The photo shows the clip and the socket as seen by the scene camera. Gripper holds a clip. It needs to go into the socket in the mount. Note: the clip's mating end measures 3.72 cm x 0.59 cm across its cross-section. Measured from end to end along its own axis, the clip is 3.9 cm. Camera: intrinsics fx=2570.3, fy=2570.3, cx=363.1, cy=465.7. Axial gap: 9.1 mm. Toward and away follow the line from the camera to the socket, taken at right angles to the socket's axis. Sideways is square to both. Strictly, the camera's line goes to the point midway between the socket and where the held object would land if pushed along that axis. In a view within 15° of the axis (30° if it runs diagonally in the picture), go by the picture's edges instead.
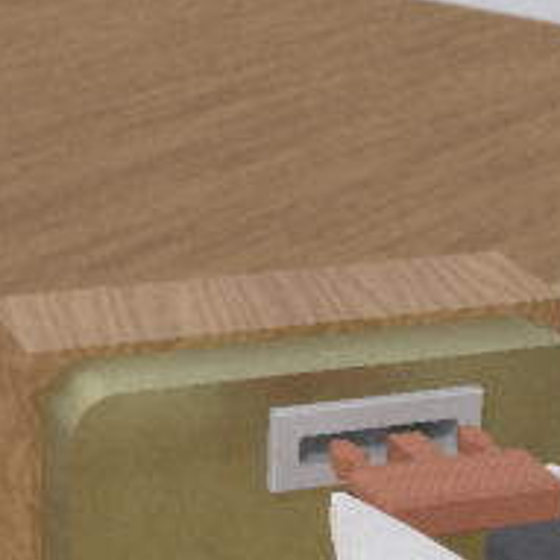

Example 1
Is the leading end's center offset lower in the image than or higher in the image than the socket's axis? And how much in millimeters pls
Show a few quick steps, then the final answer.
Leading end at (401, 444), socket at (379, 441)
Gap along the axis ≈ 9.1 mm
Pushed straight in, it lands at (384, 429)
Its miss has a component of 11.8 px up in the image
Scale that way ≈ 4.58 px/mm
Offset = 11.8 / 4.58 = 2.6 mm
Answer: higher, 2.6 mm
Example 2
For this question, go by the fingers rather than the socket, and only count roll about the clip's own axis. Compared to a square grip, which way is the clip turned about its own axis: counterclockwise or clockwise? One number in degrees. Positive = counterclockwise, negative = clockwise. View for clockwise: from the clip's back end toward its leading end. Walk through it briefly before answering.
Across its leading end, its midline runs from (401, 457) to (402, 432)
Square in the fingers, that would run from (401, 457) to (402, 432)
So it's rolled about 0°
Answer: 0
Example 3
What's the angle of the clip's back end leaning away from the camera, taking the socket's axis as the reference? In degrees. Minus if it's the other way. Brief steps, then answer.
If it were straight, the clip would be seen about 34° from end-on
It's seen about 33° from end-on
Its back end leans 34 - 33 = 1° towards the camera, so its leading end points away from the camera
Answer: -1
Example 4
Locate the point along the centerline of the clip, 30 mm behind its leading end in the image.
(460, 497)
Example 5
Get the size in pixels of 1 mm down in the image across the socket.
4.6
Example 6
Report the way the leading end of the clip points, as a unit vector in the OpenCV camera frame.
[-0.39, -0.37, 0.84]
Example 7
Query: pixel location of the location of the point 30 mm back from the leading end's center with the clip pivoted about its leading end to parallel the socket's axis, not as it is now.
(462, 497)
